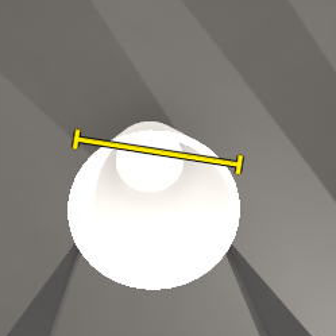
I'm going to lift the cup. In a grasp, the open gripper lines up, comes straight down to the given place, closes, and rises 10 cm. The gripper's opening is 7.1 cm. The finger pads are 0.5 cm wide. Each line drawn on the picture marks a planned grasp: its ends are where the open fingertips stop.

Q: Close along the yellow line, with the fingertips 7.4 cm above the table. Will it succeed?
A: No.
